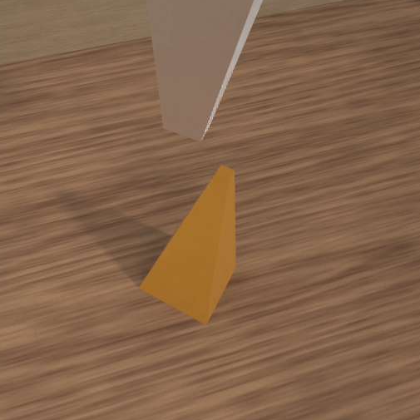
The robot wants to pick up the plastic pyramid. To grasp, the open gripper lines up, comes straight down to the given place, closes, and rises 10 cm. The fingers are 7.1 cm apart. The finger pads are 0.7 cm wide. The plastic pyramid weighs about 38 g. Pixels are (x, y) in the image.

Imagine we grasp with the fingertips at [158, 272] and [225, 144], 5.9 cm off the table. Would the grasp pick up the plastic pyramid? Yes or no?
Yes
